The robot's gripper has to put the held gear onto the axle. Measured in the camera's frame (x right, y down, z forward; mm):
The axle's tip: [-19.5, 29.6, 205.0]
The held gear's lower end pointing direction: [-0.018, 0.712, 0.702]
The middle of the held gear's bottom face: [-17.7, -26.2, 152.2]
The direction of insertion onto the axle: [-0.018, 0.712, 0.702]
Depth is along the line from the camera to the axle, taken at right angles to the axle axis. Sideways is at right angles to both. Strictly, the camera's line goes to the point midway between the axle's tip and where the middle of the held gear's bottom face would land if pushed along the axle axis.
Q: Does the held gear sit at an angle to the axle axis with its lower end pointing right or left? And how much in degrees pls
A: 0 degrees
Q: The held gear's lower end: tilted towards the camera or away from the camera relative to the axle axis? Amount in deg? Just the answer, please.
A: 0 degrees
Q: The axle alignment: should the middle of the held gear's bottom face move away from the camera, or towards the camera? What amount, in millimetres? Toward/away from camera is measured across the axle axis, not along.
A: Towards, 1.5 mm
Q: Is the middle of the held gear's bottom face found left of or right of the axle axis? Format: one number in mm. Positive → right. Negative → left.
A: 0.6
